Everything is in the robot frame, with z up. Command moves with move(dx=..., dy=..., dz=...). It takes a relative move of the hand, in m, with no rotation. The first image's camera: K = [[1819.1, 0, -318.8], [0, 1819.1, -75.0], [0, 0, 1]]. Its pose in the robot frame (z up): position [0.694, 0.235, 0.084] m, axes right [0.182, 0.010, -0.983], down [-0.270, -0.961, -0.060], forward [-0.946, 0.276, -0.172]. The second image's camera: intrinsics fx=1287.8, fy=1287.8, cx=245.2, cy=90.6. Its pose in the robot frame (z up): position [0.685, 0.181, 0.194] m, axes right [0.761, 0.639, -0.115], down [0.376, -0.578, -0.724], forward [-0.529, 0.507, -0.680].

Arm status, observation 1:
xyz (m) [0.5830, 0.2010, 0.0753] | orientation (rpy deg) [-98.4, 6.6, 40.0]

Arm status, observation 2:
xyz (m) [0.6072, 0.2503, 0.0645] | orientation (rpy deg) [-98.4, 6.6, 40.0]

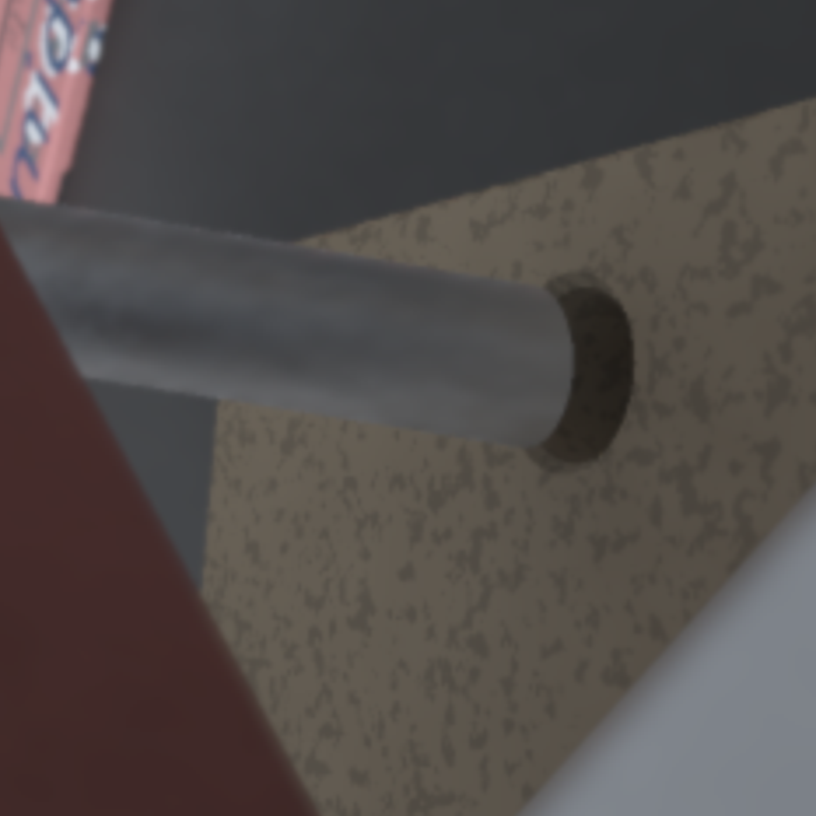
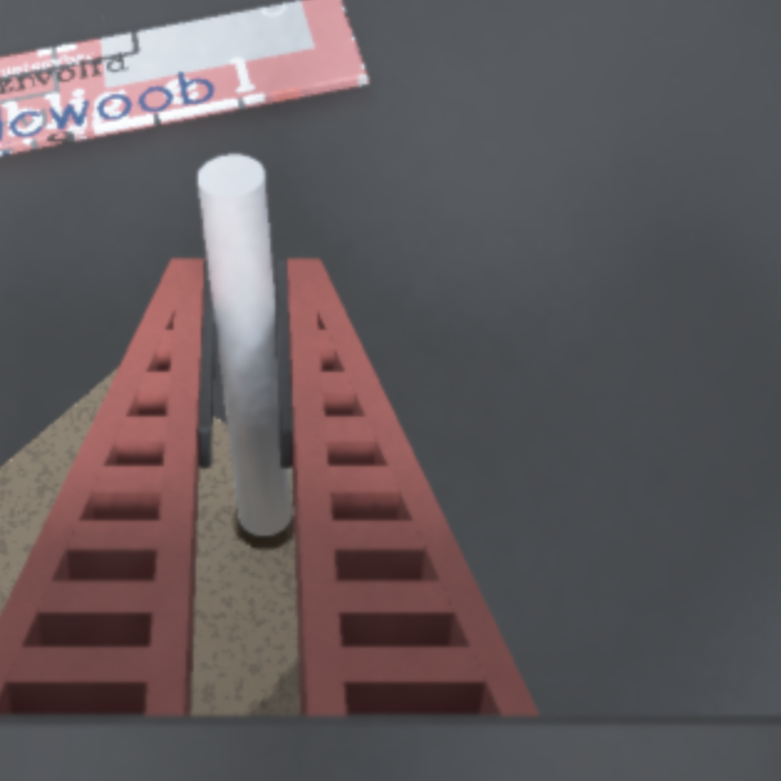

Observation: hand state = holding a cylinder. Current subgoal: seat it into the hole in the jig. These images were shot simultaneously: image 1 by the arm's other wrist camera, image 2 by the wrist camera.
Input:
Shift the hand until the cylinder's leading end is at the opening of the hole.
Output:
move(dx=0.0000, dy=-0.0002, dz=-0.0021)
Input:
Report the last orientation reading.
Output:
[-98.4, 6.6, 40.0]
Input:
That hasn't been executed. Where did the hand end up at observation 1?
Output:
[0.5830, 0.2010, 0.0753]
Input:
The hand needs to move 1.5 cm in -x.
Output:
move(dx=-0.0150, dy=0.0000, dz=0.0000)
